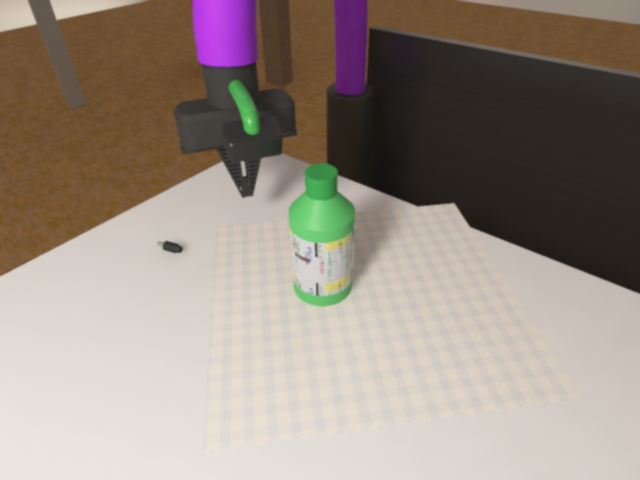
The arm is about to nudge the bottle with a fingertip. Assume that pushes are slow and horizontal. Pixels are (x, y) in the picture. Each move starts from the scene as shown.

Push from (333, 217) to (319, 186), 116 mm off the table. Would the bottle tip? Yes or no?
Yes

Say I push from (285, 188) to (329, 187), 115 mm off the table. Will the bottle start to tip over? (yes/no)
yes
